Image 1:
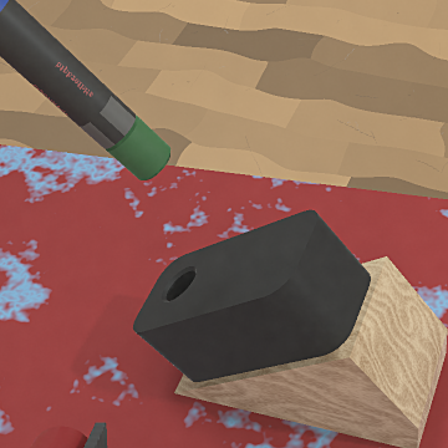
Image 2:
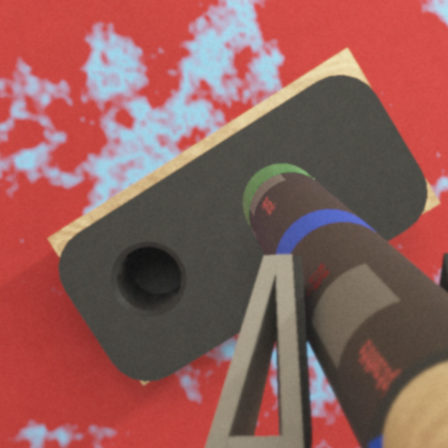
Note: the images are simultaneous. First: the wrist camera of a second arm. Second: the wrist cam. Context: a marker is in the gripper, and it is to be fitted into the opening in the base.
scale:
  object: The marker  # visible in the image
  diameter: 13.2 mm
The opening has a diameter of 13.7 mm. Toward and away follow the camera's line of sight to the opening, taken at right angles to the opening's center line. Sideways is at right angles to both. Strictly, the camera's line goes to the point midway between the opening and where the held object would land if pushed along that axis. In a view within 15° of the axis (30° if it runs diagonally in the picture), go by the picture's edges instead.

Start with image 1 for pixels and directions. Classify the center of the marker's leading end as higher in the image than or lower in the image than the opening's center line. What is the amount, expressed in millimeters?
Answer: Higher, 22 mm

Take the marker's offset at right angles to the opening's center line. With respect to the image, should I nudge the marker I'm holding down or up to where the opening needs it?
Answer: down

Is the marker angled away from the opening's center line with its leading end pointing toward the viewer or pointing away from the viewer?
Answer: Away

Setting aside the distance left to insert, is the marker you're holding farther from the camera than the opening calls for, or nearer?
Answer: Nearer

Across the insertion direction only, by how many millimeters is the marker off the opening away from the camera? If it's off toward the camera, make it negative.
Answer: -24 mm
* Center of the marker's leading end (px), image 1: (156, 165)
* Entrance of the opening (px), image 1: (178, 283)
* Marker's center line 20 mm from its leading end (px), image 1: (104, 117)
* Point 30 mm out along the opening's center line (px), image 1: (114, 223)
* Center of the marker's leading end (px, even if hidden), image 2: (280, 201)
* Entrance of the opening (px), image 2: (148, 279)
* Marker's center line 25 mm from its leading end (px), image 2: (297, 223)
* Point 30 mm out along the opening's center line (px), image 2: (133, 300)
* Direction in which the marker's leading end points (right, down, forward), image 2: [-0.06, -0.22, 0.97]
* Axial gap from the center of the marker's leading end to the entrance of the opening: 41 mm
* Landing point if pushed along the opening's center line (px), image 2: (275, 189)
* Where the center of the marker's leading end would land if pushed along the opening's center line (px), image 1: (246, 257)

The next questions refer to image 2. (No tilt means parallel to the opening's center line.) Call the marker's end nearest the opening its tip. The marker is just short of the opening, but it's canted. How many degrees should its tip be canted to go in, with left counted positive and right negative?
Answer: -4.5°

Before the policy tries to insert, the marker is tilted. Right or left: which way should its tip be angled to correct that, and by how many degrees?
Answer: Right, 4.5 degrees
